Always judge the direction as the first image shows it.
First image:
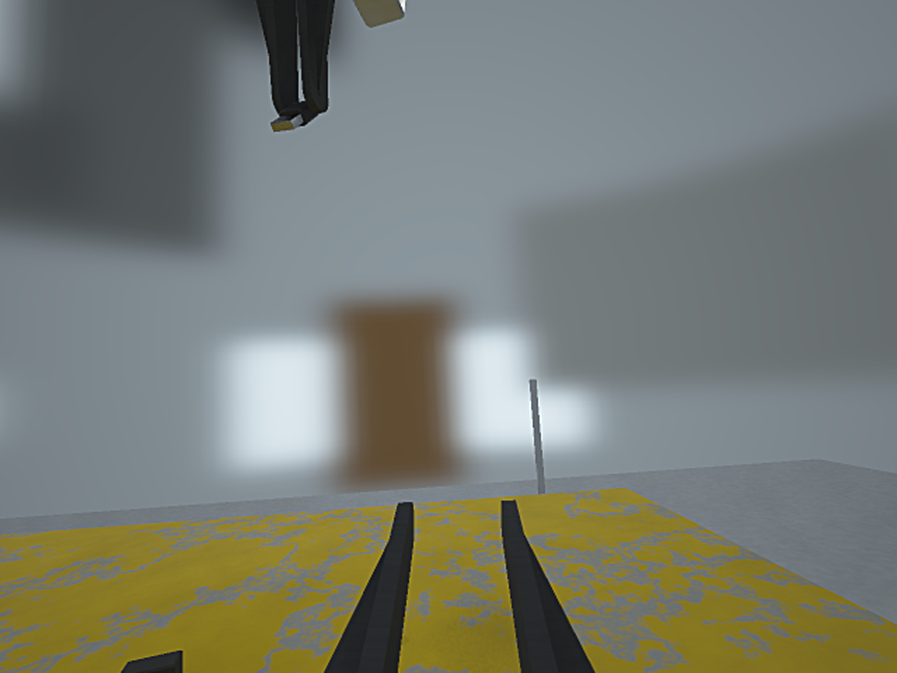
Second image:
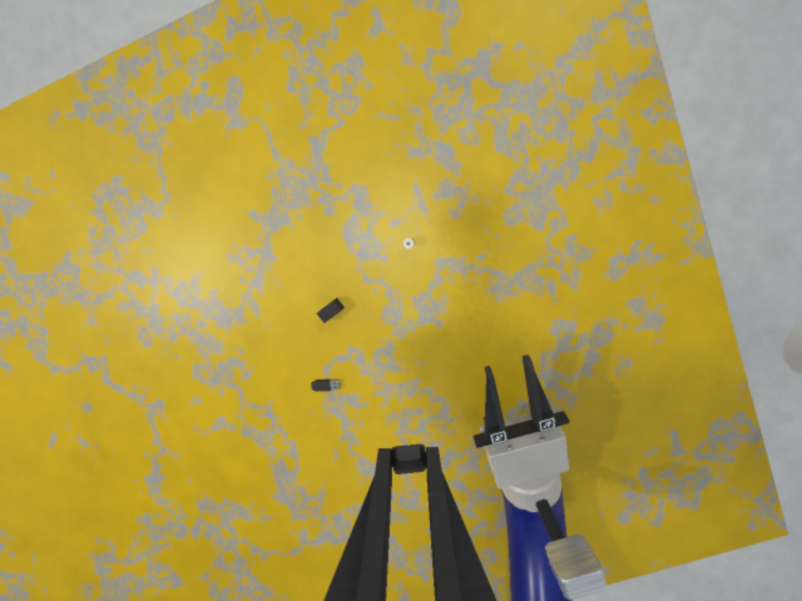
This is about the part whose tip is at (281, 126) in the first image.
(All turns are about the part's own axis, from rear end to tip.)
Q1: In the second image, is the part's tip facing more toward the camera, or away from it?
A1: Away
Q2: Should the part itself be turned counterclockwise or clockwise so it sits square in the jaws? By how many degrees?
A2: Counterclockwise, 4 deg
